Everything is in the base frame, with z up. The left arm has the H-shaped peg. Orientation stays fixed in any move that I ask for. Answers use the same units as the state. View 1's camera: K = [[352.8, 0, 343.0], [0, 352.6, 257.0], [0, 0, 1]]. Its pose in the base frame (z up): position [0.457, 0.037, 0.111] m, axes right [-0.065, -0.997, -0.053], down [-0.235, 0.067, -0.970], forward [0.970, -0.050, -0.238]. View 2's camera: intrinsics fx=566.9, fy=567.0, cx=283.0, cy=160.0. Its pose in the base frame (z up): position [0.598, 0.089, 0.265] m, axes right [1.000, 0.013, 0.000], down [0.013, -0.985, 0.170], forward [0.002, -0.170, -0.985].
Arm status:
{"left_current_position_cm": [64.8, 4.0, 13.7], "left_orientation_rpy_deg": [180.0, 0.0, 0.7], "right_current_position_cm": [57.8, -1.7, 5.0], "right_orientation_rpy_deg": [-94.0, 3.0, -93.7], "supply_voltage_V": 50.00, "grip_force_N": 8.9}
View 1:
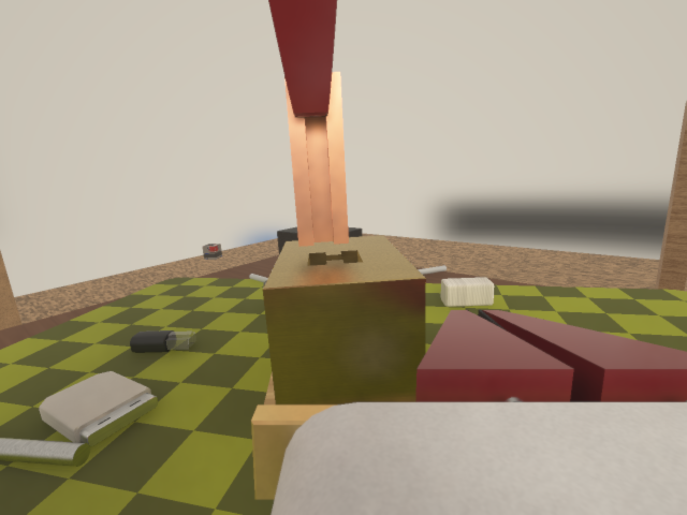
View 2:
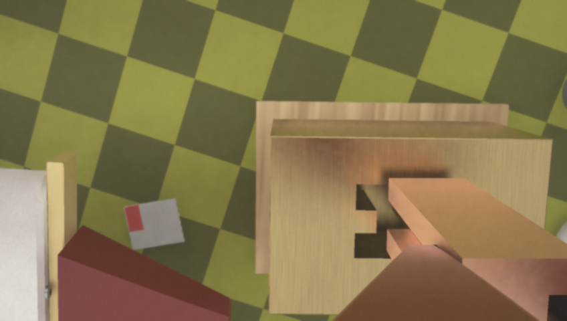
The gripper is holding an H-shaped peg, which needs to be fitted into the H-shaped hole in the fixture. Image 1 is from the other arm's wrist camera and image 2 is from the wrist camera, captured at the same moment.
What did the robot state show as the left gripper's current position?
[64.8, 4.0, 13.7]
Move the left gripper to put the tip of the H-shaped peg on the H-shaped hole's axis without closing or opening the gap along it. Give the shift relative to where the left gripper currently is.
[-0.9, -0.5, 0.0]
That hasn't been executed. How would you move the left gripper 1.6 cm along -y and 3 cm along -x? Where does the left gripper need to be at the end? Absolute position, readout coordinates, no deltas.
[61.8, 2.4, 13.7]
